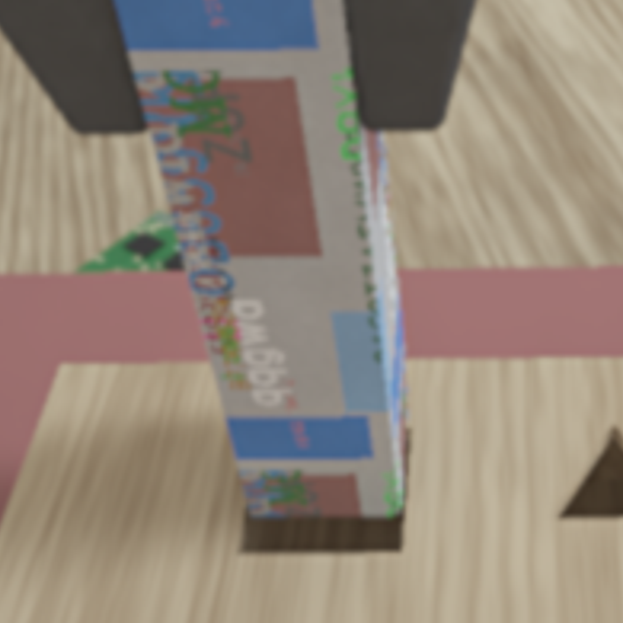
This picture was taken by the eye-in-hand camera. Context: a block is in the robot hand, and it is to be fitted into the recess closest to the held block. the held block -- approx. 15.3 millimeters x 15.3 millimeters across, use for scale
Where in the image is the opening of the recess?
[328, 488]

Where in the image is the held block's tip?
[332, 453]

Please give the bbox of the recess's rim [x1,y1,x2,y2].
[236, 428, 411, 555]

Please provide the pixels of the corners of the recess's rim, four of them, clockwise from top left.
[260, 430], [411, 428], [402, 553], [236, 555]

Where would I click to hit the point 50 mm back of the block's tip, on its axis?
[270, 93]

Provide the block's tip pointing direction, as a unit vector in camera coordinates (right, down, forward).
[0.01, 0.71, 0.70]

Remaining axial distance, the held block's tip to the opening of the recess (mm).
1.1 mm

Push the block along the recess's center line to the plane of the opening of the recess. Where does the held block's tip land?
[333, 461]

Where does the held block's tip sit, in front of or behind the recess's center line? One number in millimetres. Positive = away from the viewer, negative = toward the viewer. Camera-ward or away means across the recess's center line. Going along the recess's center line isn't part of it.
+3.6

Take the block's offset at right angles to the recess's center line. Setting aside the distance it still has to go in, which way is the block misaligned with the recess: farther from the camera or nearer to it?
Farther

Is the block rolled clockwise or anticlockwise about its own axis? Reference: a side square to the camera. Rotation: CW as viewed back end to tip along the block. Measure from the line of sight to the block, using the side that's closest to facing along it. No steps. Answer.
Clockwise

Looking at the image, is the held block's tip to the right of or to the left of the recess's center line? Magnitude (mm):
Right, 1.0 mm

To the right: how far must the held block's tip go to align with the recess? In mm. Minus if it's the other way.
-1.0

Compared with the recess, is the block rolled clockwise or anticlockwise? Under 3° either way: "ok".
ok

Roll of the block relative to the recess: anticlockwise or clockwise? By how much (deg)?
0°

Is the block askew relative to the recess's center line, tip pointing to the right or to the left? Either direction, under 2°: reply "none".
none

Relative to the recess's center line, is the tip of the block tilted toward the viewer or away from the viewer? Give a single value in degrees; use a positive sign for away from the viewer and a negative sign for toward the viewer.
+7

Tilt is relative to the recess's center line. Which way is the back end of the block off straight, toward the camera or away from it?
Toward the camera, by 7°.

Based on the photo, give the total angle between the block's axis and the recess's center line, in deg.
7°
